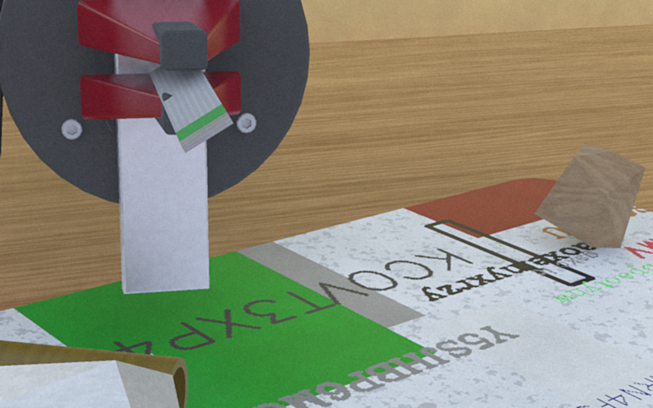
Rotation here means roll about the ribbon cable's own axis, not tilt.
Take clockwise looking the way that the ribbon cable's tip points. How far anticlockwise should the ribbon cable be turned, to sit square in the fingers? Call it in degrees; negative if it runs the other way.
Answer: 31

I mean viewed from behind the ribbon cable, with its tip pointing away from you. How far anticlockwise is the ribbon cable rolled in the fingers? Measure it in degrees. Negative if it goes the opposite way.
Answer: -31
